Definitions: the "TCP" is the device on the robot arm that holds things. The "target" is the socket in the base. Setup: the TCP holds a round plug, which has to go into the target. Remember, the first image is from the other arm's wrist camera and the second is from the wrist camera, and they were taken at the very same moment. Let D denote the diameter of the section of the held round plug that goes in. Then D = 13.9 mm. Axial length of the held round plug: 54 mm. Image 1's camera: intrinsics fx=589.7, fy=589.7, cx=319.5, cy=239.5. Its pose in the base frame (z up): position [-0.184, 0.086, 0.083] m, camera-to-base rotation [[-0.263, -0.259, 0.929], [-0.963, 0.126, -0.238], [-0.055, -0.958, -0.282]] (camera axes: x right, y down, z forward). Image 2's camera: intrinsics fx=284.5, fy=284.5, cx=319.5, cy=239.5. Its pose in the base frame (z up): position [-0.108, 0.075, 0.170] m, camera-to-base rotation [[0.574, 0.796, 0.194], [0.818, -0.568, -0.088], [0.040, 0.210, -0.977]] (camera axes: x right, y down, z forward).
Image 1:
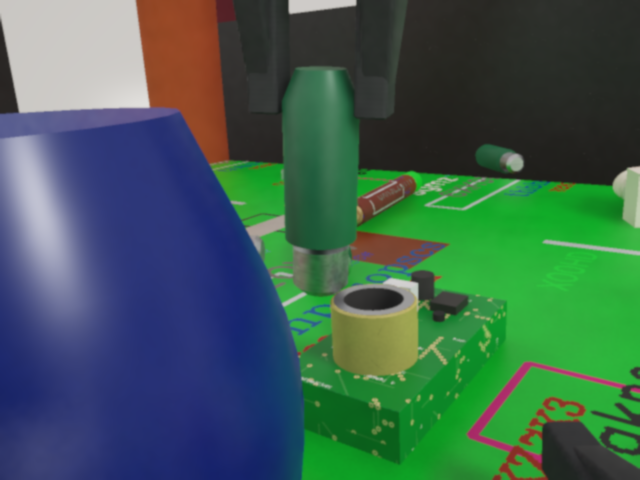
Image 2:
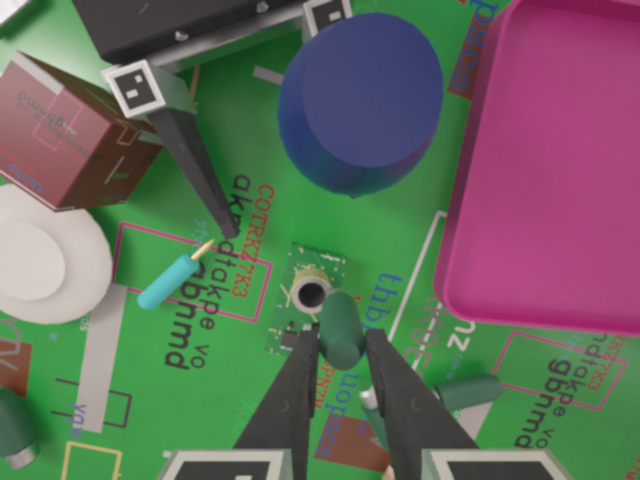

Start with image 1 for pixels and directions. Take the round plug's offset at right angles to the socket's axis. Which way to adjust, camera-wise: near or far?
Near.
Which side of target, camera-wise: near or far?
Far.
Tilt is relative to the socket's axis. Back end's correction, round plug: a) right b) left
b
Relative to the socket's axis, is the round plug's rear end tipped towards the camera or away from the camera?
Towards
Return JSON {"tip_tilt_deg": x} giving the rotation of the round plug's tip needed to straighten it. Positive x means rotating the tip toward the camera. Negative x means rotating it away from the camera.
{"tip_tilt_deg": 4}
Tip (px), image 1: [320, 288]
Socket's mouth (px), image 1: [373, 298]
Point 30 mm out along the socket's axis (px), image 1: [369, 177]
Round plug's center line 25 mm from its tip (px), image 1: [320, 193]
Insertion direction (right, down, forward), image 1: [0.06, 0.96, 0.28]
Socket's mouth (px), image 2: [311, 295]
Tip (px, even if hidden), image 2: [338, 298]
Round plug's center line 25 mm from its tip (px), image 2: [340, 319]
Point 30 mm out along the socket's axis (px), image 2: [312, 323]
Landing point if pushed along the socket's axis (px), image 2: [338, 298]
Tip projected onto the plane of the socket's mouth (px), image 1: [320, 291]
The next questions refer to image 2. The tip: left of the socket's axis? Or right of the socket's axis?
Right
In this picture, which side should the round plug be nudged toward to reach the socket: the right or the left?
It should be nudged toward the left.
